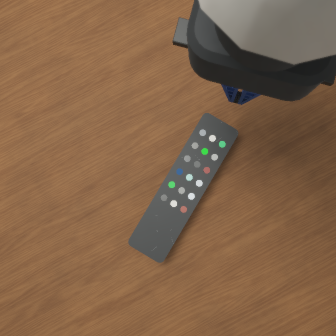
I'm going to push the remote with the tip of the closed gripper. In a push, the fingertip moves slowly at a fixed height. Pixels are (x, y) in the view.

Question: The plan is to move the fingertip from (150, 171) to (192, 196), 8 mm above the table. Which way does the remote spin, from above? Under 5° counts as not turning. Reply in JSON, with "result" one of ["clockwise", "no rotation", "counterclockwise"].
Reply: {"result": "counterclockwise"}
